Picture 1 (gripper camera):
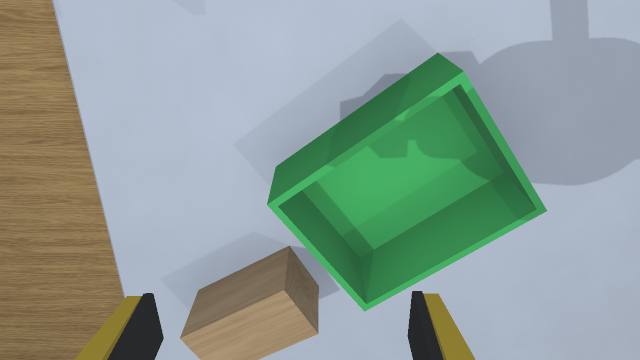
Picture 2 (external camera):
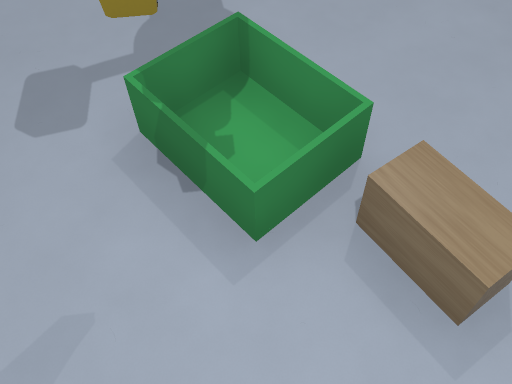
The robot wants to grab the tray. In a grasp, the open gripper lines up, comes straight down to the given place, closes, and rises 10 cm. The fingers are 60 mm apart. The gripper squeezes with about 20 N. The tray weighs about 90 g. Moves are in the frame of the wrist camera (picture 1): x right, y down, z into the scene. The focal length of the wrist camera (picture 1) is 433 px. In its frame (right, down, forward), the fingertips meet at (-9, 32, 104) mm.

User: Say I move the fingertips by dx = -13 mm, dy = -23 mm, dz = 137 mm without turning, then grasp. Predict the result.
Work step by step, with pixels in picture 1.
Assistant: Open fingertips: (226, 197) and (334, 196)
Their height above the table: 29 mm
Way in: clear.
The fingers overlap it by 19 mm from their tips.
Width at the pads: 13 mm
Once gripped, the pads press on it about 15° from head-on.
Weight: about 90 g
Center of mass: (398, 182), 66 mm horizontally from the middle of where it's gripped
The pads can hold that.
Answer: It's held firmly, and lifts cleanly.

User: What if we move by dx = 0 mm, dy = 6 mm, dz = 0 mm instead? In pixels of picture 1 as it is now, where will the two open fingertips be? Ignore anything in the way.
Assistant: (159, 339) and (409, 337)

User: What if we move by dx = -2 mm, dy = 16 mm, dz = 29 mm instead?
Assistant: (186, 336) and (381, 335)

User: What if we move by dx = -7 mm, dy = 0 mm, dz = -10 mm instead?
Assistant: (110, 329) and (385, 327)

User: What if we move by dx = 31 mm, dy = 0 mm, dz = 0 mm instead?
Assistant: (286, 314) and (537, 311)
